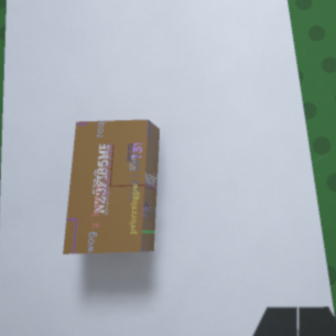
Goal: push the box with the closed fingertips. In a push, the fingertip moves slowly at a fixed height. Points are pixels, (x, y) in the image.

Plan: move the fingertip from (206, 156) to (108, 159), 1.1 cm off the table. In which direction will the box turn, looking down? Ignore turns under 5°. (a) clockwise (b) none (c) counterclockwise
c

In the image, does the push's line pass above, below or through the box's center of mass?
Above it

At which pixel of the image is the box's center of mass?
(115, 186)

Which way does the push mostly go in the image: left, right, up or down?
left
